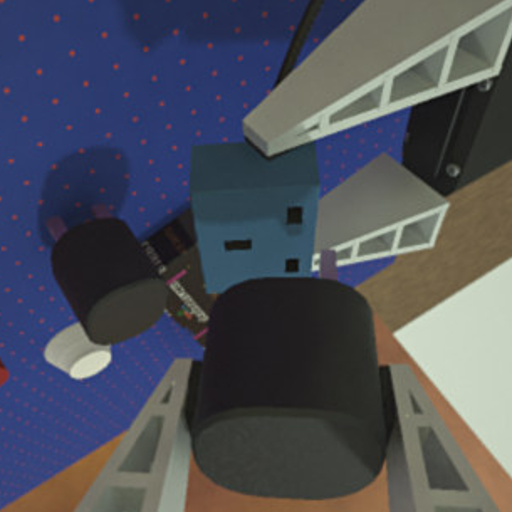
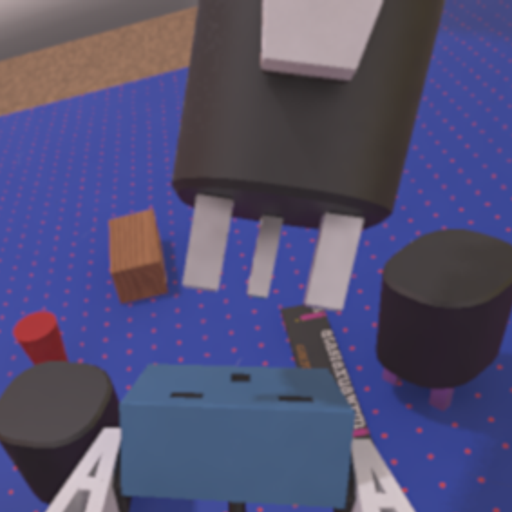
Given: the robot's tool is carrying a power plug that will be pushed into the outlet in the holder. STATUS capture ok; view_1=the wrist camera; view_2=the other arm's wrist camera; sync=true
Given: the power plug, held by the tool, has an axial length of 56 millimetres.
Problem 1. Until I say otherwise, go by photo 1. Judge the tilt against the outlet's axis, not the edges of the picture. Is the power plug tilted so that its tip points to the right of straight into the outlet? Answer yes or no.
yes
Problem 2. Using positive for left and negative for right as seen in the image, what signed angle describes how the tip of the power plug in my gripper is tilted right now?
-4.5°
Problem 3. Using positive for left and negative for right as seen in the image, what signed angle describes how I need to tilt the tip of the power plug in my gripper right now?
4.5°
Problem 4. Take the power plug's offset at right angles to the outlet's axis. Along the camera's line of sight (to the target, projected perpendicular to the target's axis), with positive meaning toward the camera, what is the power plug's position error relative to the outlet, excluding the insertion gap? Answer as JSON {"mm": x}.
{"mm": 2}
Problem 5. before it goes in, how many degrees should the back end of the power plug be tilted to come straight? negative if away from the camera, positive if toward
-8.6°
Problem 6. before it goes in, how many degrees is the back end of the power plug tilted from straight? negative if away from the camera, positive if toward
+8.6°
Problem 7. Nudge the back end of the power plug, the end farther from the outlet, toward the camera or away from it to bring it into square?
Away from it
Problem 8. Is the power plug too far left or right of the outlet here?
right
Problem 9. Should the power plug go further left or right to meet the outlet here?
left
